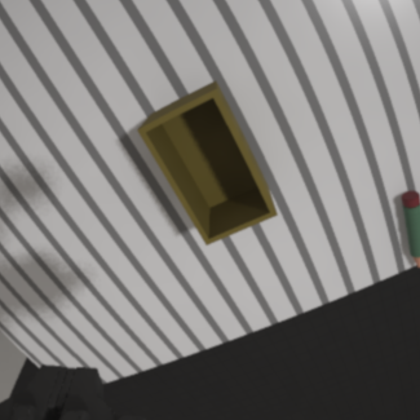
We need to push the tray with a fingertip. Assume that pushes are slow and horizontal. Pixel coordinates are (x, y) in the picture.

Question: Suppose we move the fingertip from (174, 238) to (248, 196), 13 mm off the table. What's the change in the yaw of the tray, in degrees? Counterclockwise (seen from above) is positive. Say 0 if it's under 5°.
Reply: 36
